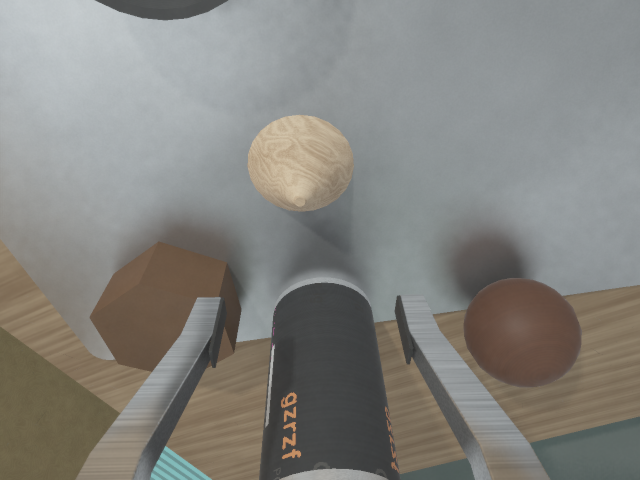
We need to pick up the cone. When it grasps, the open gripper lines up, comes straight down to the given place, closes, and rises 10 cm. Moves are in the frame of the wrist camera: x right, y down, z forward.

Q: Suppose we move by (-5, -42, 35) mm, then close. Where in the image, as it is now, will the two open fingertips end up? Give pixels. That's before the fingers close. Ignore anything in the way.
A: (231, 207) and (372, 206)

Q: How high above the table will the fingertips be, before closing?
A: 24 mm

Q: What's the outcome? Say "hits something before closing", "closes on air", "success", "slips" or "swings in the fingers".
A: slips

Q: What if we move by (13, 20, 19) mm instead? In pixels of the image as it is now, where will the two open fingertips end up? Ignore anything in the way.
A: (264, 342) and (417, 340)

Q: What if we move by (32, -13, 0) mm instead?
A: (305, 272) and (474, 270)

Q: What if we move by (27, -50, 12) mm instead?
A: (293, 186) and (451, 185)

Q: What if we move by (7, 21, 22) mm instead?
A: (252, 343) and (403, 340)

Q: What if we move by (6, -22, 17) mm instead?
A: (246, 249) and (401, 248)

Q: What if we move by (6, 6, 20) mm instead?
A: (249, 311) and (401, 309)

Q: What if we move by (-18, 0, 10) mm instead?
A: (188, 301) and (349, 299)

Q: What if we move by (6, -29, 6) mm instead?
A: (243, 234) and (407, 232)
